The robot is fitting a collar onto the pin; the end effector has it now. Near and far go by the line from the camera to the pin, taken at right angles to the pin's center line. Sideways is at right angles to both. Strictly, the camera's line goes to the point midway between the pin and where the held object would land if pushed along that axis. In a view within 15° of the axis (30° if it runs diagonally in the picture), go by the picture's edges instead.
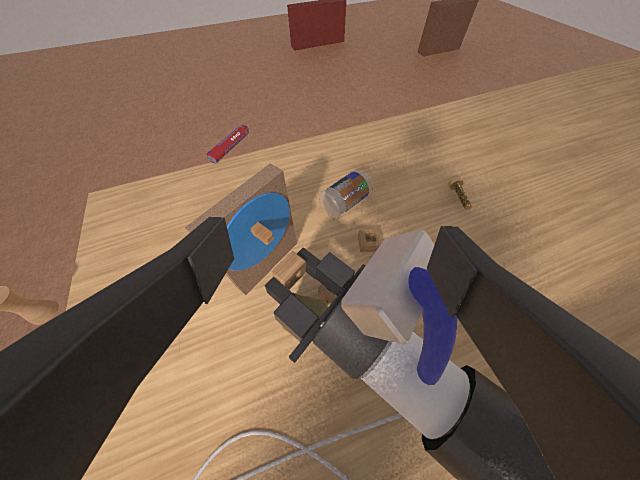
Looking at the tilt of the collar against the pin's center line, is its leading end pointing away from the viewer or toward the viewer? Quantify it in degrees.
toward, 4.9°
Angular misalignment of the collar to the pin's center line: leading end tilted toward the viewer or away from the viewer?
toward
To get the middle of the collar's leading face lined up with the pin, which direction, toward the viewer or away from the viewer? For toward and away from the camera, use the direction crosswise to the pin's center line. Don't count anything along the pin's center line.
toward
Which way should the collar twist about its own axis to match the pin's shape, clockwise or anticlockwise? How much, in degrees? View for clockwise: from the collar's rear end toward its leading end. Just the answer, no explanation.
anticlockwise, 2.5°
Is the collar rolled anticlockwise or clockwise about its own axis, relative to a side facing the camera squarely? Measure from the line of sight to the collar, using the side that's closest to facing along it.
clockwise
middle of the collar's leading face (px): (282, 267)
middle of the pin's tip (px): (270, 239)
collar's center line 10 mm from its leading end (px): (291, 274)
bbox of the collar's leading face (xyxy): [270, 250, 293, 283]
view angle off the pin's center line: 60.1°
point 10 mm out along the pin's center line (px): (278, 245)
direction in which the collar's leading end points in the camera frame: [-0.77, -0.58, 0.27]
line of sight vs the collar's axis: 71.5°
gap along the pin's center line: 23 mm
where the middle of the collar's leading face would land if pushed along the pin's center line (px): (264, 253)
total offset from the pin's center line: 15 mm
